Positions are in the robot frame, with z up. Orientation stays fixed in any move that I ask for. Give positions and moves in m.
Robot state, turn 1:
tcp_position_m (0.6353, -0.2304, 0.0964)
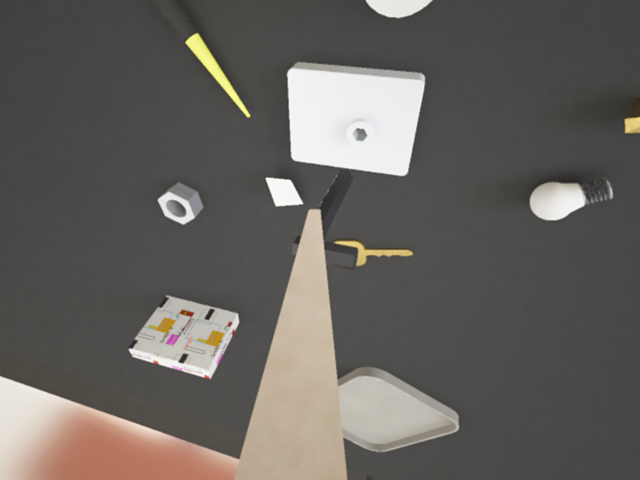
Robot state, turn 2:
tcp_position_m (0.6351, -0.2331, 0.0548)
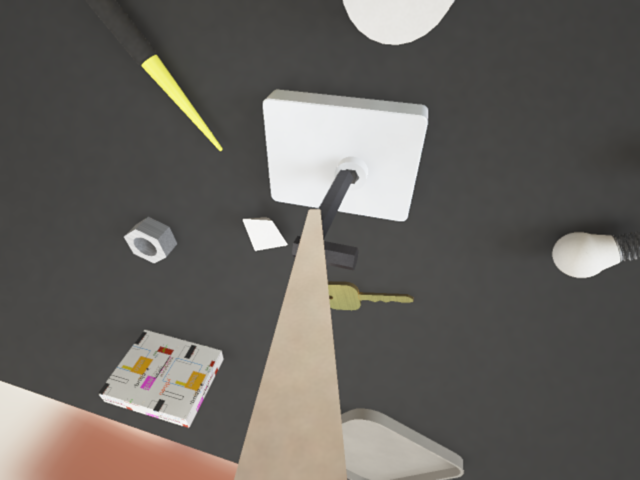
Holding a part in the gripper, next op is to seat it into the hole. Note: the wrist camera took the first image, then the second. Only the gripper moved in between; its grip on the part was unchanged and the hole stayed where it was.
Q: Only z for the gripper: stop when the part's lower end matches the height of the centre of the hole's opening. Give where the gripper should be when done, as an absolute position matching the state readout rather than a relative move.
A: (0.6351, -0.2331, 0.0533)

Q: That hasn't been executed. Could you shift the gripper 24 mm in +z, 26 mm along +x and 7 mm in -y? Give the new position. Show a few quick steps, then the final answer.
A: Now at (0.6351, -0.2331, 0.0548)
Move by (0.0260, -0.0070, 0.0240)
x: 0.6351 + 0.0260 = 0.6611
y: -0.2331 - 0.0070 = -0.2401
z: 0.0548 + 0.0240 = 0.0788
So: (0.6611, -0.2401, 0.0788)
